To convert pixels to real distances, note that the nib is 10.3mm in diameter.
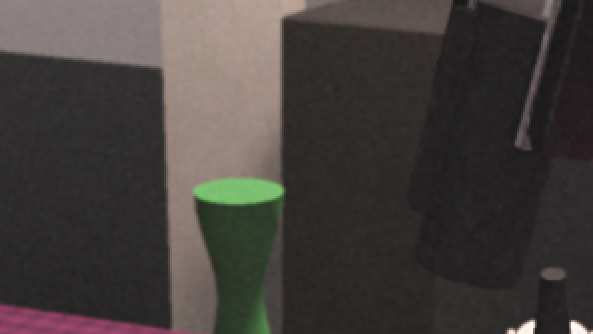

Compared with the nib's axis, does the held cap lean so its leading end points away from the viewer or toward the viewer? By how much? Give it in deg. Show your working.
If it were straight, the held cap would be seen about 60° from end-on
It's seen about 74° from end-on
Its back end leans 74 - 60 = 14° away from the viewer, so its leading end points toward the viewer
So: 14 deg toward
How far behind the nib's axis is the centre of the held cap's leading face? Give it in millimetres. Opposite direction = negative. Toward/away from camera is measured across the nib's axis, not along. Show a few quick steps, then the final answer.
Leading end at (466, 269), nib at (553, 273)
Gap along the axis ≈ 2.4 mm
Pushed straight on, it lands at (467, 286)
Its miss has a component of 11.5 px toward the viewer
Scale that way ≈ 4.22 px/mm
Offset = 11.5 / 4.22 = 2.7 mm
So: -2.7
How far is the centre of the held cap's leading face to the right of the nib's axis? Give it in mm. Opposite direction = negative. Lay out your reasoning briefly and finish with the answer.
Leading end at (466, 269), nib at (553, 273)
Gap along the axis ≈ 2.4 mm
Pushed straight on, it lands at (467, 286)
Its miss has a component of 86.3 px to the left
Scale that way ≈ 8.16 px/mm
Offset = 86.3 / 8.16 = 10.6 mm
So: -10.6
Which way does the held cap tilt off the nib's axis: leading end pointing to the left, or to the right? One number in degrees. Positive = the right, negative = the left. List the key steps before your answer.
Leading end at (466, 269)
30 mm back along its center line: (530, 25)
If it were straight, that would be at (459, 28)
The difference has a component of 70.1 px to the right
At about 8.98 px/mm, that's 70.1 / 8.98 = 7.8 mm
Its back end leans asin(7.8 / 30) = 15° that way, so its leading end points to the left
So: -15
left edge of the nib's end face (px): (540, 274)
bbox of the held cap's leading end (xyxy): [413, 249, 519, 289]
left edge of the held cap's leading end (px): (413, 255)
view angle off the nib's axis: 59 deg
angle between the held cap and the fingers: 0 deg
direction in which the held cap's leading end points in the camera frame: [-0.26, 0.95, 0.19]
